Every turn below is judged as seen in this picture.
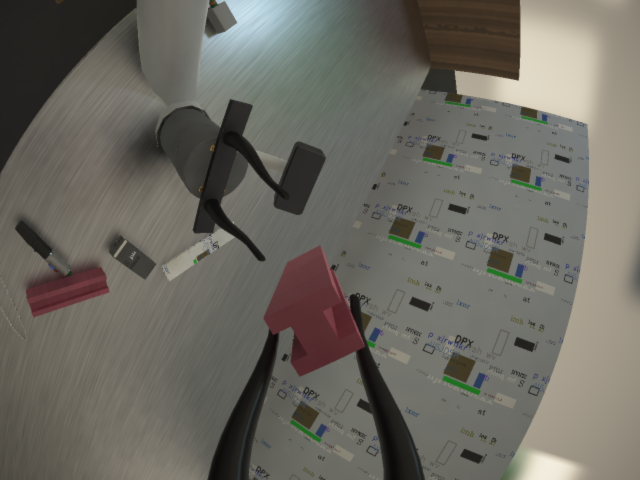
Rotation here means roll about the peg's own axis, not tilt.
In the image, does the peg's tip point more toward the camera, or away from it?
Away

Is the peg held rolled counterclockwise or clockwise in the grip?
Counterclockwise

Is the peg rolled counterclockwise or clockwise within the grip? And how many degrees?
27° counterclockwise
